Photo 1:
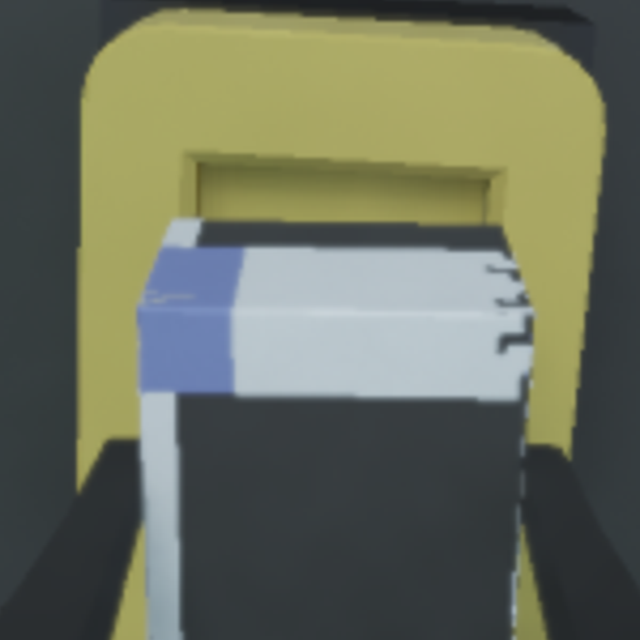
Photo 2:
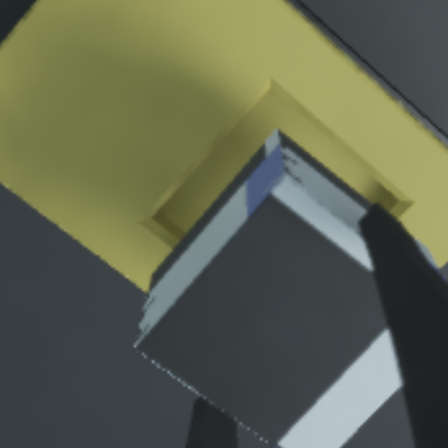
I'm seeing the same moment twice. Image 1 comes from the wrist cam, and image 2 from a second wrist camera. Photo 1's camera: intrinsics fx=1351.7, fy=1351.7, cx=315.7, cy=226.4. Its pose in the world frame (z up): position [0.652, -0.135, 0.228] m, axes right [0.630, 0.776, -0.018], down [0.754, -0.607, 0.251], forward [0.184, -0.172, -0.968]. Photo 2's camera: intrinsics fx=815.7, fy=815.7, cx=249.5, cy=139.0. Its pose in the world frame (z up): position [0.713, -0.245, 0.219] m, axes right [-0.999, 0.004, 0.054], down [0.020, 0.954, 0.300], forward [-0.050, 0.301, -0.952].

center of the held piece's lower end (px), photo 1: [334, 371]
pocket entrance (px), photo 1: [335, 315]
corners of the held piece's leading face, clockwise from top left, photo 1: [172, 218], [501, 223], [485, 515], [179, 509]
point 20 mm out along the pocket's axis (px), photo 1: [334, 365]
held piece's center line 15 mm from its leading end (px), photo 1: [333, 426]
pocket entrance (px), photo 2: [276, 212]
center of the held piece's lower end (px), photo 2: [289, 260]
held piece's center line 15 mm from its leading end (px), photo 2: [294, 294]
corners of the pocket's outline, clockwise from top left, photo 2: [271, 89], [401, 203], [282, 323], [150, 221]
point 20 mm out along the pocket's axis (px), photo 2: [285, 250]
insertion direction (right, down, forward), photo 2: [-0.05, -0.30, 0.95]
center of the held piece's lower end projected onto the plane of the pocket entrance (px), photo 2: [278, 213]
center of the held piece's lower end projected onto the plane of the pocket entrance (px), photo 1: [335, 311]
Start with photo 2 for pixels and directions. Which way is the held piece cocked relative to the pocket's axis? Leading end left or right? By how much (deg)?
1.9° right
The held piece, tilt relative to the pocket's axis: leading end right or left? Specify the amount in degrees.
1.9° right
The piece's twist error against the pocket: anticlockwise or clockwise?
The twist error is anticlockwise.
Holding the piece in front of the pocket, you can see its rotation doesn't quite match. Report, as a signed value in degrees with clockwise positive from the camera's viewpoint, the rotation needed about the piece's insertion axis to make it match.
+2.5 degrees
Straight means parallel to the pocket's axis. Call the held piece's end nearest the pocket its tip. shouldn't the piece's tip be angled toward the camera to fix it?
yes
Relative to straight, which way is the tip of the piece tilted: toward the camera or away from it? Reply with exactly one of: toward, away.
away
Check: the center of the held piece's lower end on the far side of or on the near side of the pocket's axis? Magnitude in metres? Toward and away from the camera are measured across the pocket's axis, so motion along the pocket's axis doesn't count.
0.000 m
